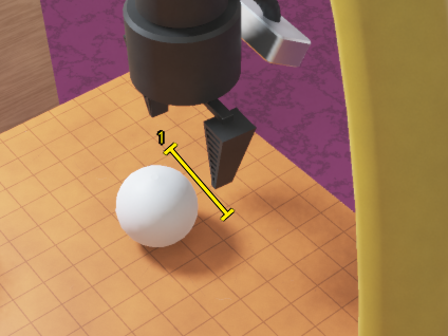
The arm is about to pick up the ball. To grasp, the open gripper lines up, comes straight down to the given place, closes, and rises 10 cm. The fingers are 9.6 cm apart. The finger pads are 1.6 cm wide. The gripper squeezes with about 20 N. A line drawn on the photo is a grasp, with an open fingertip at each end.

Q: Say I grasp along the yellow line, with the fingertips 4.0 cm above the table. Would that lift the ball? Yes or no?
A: No
